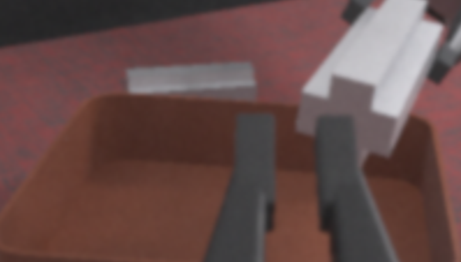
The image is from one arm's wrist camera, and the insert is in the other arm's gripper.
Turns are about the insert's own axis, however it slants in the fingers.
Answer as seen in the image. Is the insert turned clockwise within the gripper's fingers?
no
